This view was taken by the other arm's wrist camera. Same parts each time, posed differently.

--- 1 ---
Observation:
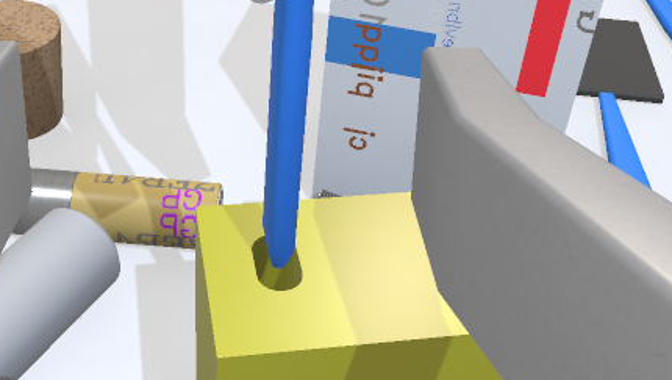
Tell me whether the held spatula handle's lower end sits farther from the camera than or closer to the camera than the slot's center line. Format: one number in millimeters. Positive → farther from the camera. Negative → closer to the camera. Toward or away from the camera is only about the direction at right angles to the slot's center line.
0.4
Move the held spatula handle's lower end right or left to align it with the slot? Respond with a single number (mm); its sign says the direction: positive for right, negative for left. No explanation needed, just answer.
0.0
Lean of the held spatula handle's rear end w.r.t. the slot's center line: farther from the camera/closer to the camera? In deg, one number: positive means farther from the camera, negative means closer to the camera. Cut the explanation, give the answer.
0
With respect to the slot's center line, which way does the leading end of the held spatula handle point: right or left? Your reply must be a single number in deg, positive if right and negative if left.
0
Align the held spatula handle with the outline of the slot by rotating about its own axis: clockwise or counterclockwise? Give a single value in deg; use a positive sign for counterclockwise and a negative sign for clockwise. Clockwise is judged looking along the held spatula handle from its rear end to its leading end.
0
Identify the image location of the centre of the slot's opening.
[276, 261]
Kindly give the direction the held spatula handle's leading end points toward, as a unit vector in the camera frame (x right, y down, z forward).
[-0.05, 0.79, 0.61]

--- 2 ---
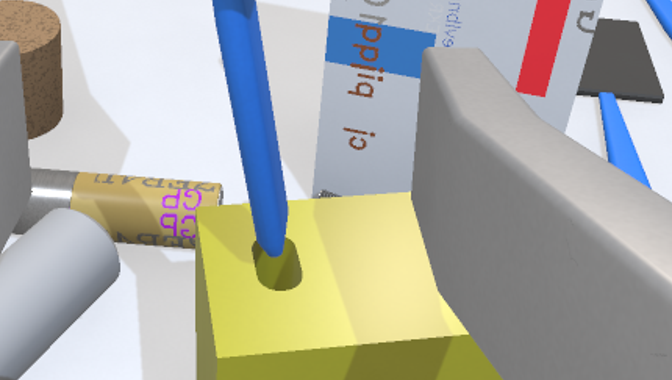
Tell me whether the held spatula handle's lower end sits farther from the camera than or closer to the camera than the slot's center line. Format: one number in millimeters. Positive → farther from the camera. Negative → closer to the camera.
-1.9
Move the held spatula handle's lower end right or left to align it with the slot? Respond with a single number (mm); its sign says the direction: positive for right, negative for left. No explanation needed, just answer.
0.3
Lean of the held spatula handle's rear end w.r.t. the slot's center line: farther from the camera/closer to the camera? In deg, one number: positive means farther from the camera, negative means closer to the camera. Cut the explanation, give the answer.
-3
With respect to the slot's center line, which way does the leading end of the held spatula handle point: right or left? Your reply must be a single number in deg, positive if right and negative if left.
10
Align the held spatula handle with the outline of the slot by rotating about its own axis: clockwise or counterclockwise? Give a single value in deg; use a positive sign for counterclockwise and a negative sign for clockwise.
16
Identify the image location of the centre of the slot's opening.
[276, 261]
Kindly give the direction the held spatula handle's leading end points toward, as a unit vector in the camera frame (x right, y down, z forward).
[0.12, 0.76, 0.64]

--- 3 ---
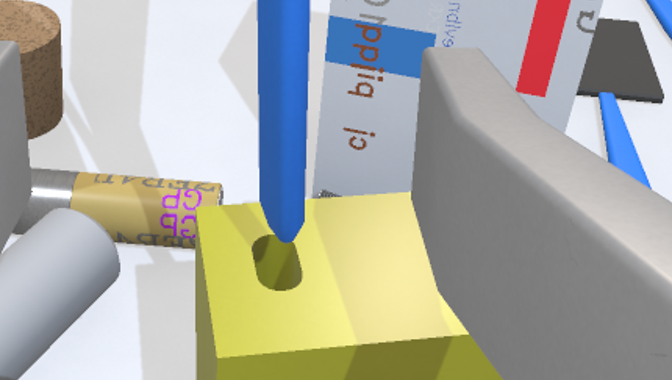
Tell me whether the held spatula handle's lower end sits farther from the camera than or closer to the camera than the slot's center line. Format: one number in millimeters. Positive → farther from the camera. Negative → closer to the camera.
-1.4
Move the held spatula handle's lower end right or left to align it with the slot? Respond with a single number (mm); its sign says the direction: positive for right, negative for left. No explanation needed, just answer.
-0.3
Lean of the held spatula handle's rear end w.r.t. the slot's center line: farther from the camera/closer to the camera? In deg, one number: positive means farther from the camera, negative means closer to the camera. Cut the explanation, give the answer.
0
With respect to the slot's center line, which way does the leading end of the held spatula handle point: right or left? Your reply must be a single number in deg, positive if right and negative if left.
3
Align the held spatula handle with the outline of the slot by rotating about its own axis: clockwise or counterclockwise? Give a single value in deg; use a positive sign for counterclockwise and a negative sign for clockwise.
-19
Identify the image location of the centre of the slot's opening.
[276, 261]
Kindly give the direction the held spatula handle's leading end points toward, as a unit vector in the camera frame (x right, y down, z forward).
[0.00, 0.80, 0.61]

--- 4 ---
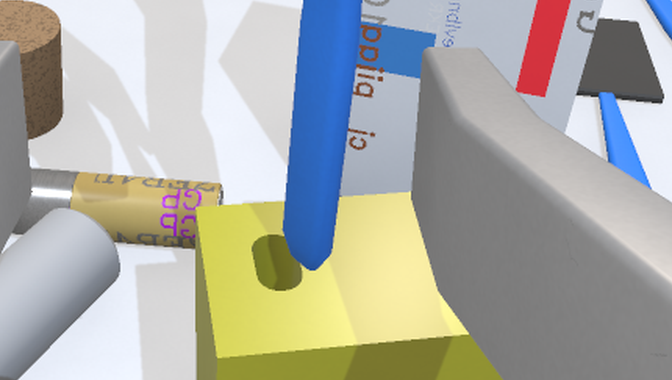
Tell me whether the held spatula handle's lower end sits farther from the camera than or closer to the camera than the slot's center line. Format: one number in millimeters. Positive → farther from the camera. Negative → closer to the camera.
0.7
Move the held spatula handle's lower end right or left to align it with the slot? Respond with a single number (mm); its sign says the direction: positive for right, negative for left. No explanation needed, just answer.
-4.1
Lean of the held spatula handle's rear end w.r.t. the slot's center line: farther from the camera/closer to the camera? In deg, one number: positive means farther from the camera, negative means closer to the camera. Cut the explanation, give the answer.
0
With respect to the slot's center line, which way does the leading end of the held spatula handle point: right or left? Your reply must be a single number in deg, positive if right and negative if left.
-1
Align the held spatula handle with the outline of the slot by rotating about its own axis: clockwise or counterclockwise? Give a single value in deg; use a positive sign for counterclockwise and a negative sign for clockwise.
-31
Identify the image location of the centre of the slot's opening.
[276, 261]
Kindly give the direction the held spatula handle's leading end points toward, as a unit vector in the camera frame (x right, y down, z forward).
[-0.06, 0.79, 0.61]

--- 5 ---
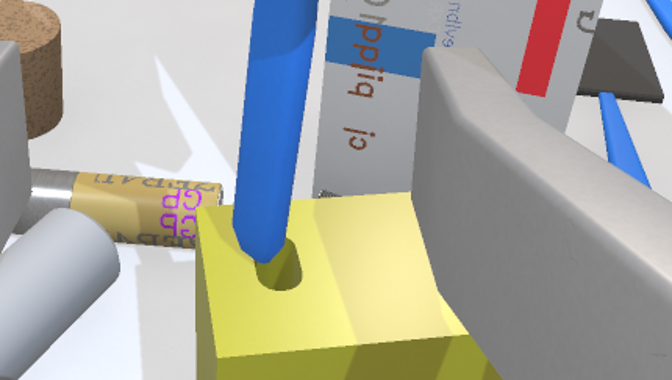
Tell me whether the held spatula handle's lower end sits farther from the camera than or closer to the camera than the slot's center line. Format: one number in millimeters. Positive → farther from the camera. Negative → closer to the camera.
-0.2
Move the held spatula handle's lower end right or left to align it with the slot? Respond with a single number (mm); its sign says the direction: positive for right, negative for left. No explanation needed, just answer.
3.2
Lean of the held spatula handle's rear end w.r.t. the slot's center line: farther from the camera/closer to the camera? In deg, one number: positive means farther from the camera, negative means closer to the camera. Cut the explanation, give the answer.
0
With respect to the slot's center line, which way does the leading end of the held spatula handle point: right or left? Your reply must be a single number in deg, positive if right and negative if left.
-3
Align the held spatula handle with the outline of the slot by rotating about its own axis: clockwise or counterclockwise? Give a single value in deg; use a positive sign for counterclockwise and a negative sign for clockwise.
-39
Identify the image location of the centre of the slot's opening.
[276, 261]
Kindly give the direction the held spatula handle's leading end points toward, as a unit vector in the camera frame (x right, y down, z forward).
[-0.10, 0.78, 0.61]
